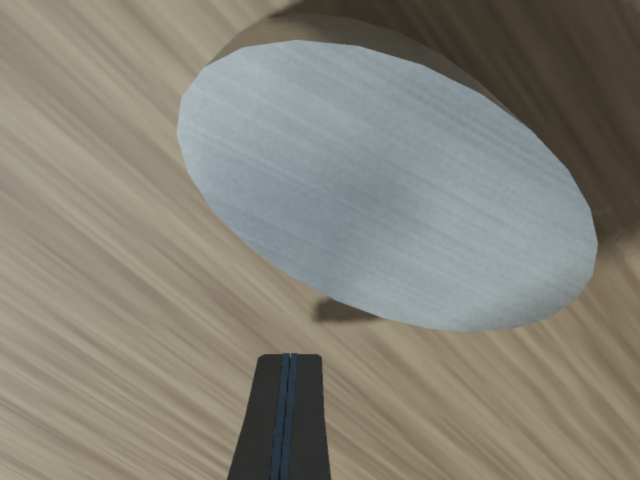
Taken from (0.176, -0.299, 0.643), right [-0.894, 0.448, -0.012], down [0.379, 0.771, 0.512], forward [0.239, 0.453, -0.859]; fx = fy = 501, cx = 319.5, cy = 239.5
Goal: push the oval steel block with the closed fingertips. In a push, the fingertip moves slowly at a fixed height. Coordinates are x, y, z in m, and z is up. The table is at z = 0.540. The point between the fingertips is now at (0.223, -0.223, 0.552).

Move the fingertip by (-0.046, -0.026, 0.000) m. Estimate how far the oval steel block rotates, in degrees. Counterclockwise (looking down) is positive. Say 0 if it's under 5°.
30

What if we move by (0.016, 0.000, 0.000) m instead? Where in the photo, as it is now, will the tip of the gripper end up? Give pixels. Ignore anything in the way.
(236, 382)

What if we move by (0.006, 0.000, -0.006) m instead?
(272, 352)

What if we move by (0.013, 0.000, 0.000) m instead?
(246, 378)
